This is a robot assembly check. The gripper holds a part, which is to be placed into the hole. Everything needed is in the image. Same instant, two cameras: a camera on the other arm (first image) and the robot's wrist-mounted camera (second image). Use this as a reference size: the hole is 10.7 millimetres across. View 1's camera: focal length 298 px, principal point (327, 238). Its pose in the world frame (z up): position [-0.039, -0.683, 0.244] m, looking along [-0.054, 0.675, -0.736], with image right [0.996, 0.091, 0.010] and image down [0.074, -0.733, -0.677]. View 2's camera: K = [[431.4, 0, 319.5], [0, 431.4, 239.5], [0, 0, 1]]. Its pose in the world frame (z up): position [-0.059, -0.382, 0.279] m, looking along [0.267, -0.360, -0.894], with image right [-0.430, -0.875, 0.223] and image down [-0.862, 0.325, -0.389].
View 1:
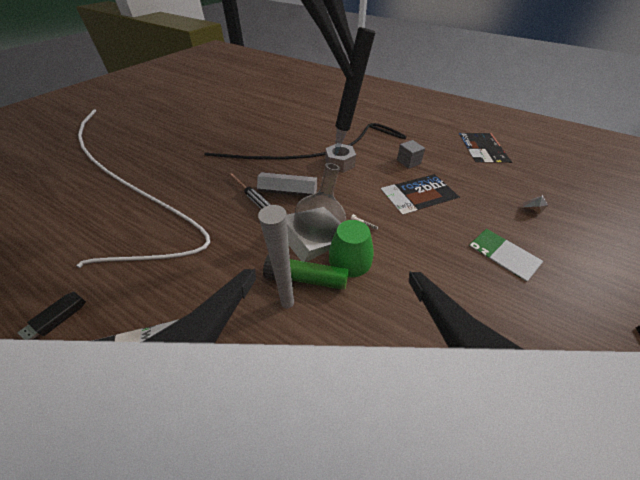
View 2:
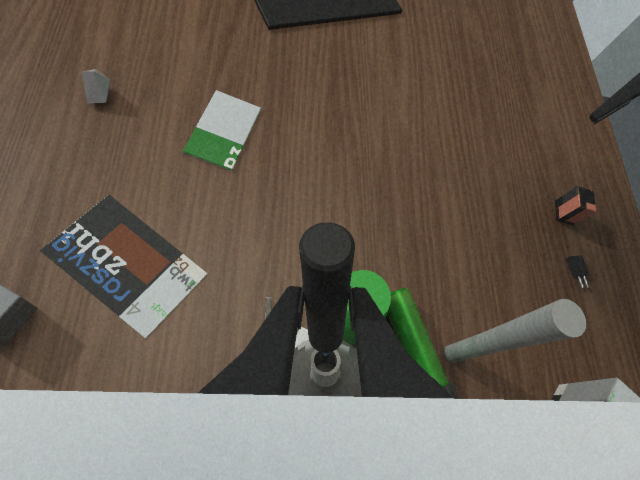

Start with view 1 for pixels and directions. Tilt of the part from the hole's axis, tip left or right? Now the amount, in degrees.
0°
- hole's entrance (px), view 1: (332, 166)
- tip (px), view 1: (335, 155)
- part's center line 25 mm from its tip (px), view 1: (341, 129)
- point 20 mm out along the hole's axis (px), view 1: (337, 147)
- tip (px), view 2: (325, 353)
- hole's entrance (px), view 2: (325, 360)
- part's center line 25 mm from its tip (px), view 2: (325, 337)
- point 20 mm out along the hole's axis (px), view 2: (325, 348)
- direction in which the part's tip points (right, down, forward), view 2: [0.01, 0.49, 0.87]
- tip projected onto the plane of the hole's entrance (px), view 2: (325, 360)
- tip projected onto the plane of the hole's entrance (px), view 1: (332, 166)
